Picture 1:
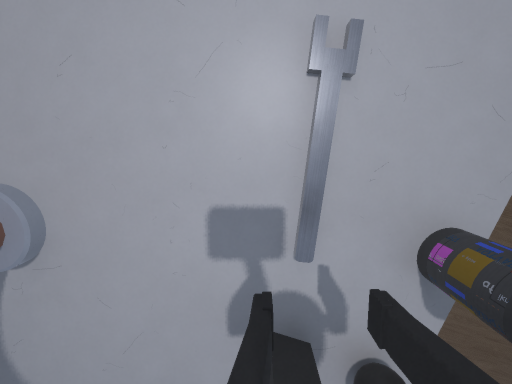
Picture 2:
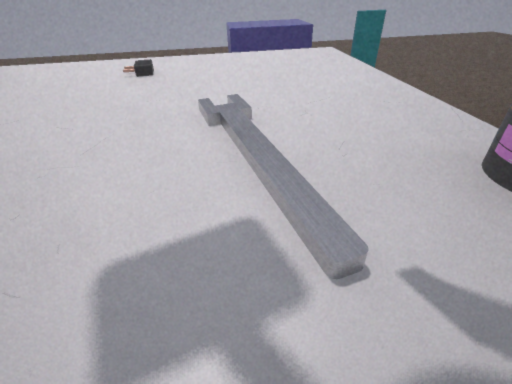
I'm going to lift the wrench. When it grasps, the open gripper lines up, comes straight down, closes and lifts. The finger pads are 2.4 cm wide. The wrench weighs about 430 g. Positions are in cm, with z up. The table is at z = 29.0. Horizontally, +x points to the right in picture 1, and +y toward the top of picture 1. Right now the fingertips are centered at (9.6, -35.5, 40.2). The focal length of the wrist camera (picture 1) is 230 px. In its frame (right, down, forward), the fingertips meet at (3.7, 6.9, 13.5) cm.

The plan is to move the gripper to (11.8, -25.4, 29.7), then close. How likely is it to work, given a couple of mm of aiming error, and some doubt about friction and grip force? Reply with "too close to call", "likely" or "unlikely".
likely

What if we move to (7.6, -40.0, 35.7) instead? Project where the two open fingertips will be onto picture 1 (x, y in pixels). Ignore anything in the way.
(244, 322) and (313, 321)

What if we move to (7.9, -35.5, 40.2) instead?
(244, 311) and (339, 309)
